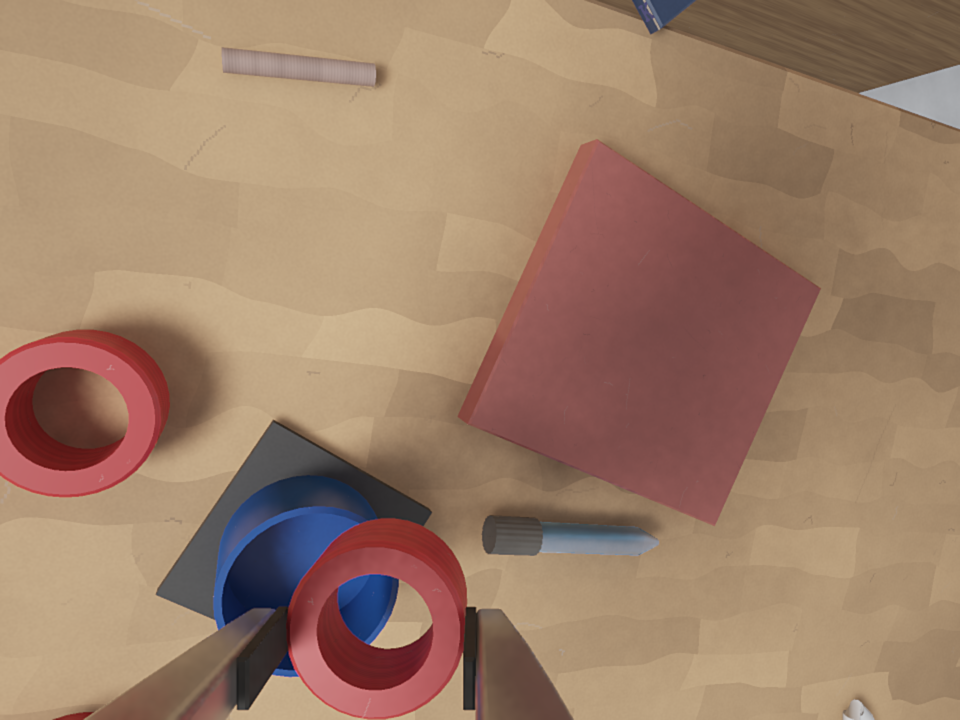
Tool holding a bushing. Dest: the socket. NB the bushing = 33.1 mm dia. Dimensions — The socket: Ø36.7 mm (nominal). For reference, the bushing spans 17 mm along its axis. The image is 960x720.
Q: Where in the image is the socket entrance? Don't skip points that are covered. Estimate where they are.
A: (310, 592)
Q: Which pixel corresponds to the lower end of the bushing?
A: (388, 597)
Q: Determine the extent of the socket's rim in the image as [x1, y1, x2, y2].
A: [221, 513, 392, 670]
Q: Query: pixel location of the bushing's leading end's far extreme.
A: (405, 674)
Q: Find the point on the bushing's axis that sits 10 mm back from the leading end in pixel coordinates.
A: (380, 616)
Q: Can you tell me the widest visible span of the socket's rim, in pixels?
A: 177
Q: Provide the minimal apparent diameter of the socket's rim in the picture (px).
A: 149
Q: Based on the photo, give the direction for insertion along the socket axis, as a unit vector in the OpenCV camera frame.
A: [-0.34, -0.14, 0.93]
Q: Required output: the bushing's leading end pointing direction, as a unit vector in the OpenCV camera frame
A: [0.00, 0.00, 1.00]
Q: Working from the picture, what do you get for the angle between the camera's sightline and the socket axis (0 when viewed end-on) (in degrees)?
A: 28
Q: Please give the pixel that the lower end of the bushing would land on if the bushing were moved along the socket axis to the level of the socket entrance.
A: (376, 569)
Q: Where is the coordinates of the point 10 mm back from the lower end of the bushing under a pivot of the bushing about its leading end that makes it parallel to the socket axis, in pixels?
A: (398, 622)
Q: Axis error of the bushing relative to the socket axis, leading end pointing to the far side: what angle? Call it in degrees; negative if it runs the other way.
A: +13
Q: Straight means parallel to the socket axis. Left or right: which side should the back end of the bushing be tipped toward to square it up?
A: Right
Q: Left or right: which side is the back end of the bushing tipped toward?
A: Left
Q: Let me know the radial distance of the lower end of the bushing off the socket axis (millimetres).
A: 15.1
